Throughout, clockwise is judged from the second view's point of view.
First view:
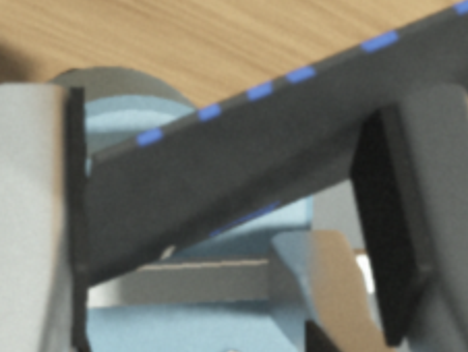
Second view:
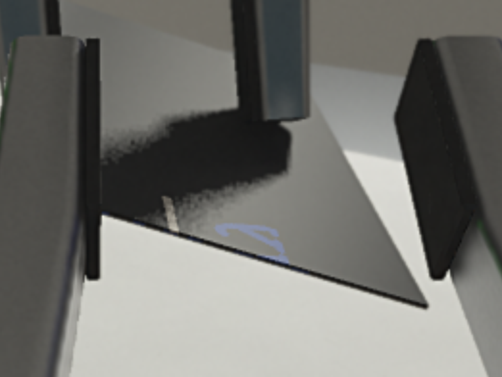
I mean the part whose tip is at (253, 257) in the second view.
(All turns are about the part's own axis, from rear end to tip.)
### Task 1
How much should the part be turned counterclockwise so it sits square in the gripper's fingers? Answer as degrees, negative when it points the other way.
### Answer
+23
